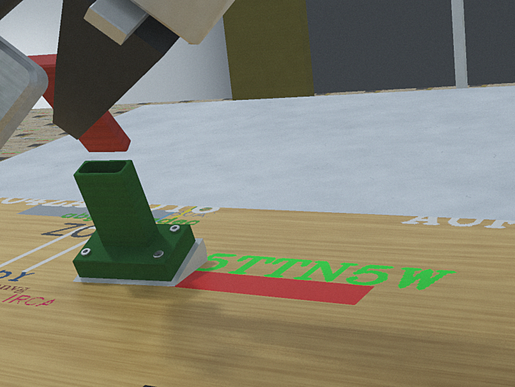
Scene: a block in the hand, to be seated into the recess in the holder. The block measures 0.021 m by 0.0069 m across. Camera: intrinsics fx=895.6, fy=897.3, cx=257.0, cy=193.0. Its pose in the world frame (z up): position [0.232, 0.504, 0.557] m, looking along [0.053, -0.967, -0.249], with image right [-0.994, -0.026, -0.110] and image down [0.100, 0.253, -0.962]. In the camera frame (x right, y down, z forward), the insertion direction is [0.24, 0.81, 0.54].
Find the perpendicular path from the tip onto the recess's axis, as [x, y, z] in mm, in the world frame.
[8.4, -4.6, 0.4]

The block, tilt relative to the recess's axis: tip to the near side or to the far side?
Far side

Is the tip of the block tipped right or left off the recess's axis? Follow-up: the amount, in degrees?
Right, 12.7°

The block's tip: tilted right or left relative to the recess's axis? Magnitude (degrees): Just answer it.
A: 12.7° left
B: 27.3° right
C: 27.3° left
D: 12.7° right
D

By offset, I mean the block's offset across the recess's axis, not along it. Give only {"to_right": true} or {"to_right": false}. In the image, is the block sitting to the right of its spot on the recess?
{"to_right": true}

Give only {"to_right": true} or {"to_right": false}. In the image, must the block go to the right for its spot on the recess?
{"to_right": false}

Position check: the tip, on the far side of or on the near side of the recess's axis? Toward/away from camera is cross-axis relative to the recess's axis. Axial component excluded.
Near side

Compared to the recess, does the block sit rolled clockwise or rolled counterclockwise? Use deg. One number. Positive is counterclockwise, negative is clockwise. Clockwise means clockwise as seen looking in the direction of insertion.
0.0

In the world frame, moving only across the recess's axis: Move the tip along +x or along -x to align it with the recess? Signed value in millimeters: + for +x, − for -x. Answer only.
+8.4

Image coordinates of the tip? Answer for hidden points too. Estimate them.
(110, 146)

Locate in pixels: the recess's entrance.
(102, 167)

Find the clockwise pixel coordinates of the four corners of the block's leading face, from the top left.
(93, 142), (130, 141), (127, 151), (90, 151)

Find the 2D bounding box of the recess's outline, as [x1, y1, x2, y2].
[78, 161, 126, 173]

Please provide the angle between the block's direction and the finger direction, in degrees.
48.9°

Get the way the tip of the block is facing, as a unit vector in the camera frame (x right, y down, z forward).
[0.33, 0.54, 0.78]

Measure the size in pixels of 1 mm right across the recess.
2.2

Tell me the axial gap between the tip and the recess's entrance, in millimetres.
11.8 mm

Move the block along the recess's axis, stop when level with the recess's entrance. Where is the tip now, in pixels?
(118, 168)
